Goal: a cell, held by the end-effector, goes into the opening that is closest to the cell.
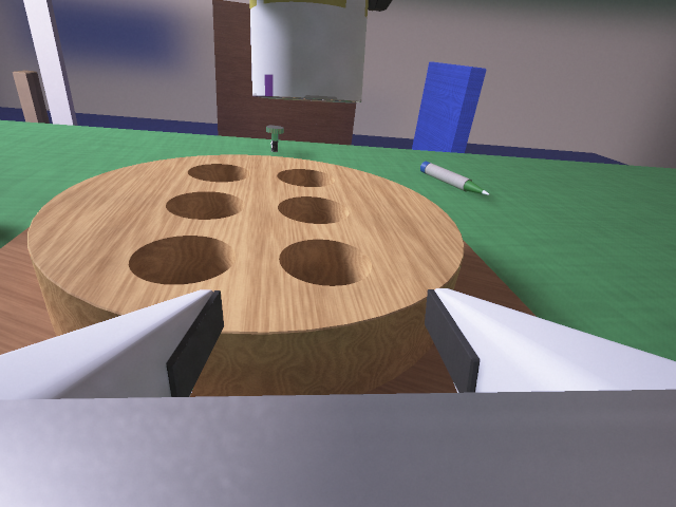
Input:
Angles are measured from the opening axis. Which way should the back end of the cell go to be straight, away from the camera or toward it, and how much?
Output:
Toward the camera, 7 degrees.
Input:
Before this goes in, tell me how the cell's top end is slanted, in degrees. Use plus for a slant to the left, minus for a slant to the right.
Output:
+3°
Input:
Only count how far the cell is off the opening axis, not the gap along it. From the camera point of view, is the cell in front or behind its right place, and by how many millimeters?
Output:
In front, 2.5 mm
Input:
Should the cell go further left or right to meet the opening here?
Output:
right
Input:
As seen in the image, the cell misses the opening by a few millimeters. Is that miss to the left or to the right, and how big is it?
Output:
To the left, 10.8 mm
